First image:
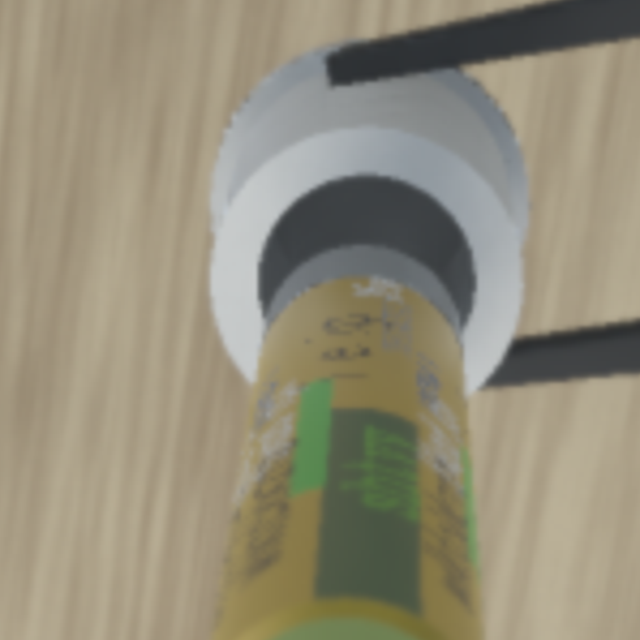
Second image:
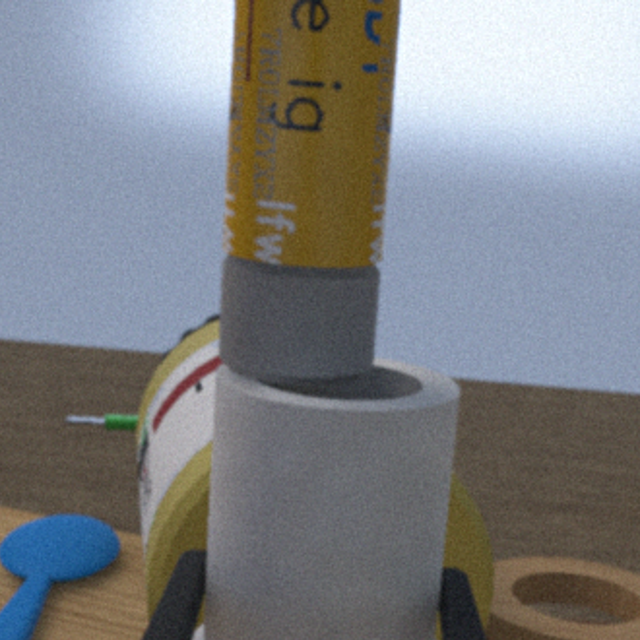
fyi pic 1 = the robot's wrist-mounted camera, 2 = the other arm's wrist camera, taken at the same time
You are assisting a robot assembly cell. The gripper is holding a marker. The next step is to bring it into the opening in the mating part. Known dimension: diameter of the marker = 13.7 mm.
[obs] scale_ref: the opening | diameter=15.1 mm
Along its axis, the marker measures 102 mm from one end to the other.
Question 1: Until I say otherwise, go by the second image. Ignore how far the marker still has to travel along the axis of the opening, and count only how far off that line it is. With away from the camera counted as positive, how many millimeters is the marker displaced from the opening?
0.9 mm

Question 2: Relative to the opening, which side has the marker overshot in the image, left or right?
Left

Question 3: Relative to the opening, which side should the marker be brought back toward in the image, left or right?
Right

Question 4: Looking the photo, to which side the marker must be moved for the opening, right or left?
Right
